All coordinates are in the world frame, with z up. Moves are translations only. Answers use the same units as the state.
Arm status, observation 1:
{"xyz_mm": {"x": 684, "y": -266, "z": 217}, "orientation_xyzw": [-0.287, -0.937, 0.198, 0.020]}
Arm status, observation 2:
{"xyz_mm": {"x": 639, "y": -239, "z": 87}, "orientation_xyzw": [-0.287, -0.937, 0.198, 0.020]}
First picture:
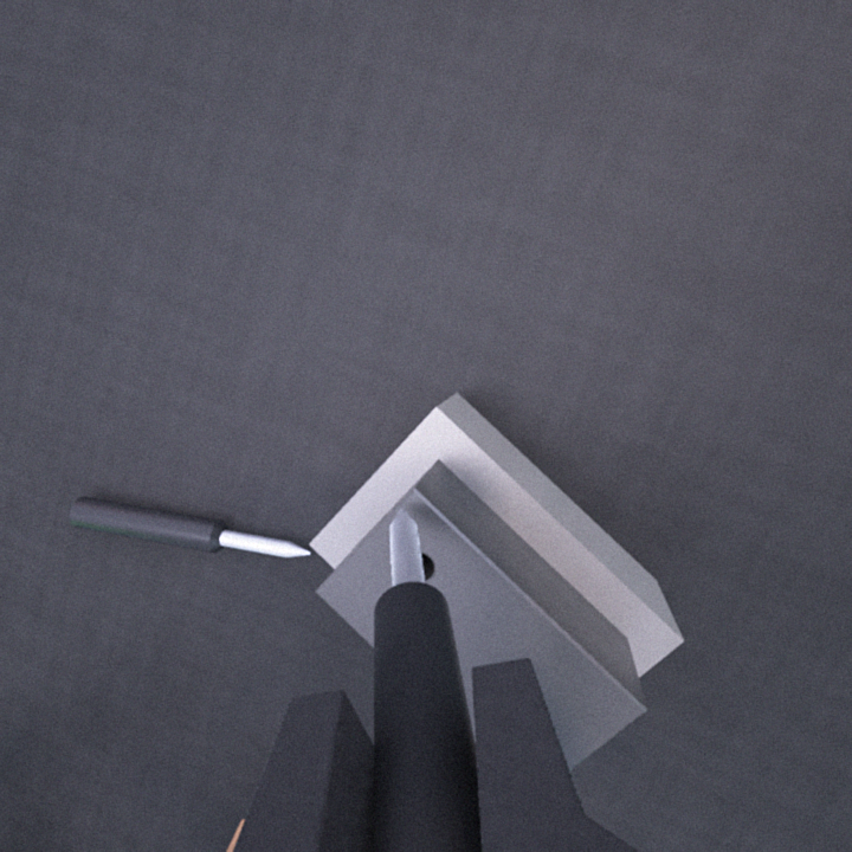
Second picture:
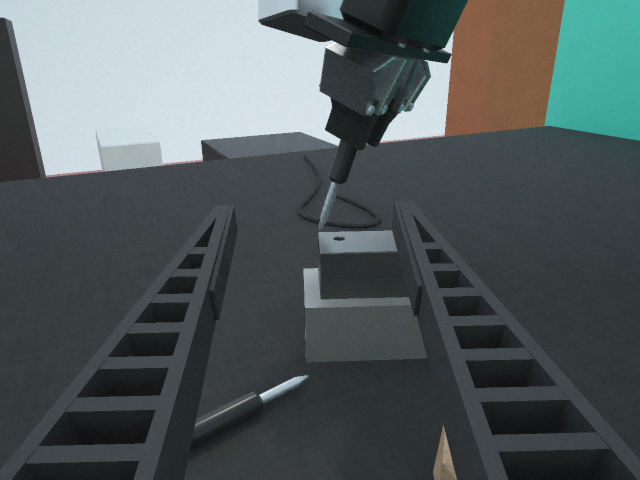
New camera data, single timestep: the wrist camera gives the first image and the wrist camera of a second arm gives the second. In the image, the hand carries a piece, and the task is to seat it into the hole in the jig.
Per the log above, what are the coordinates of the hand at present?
{"x": 639, "y": -239, "z": 87}

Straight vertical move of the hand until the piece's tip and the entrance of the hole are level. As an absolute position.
{"x": 639, "y": -239, "z": 84}
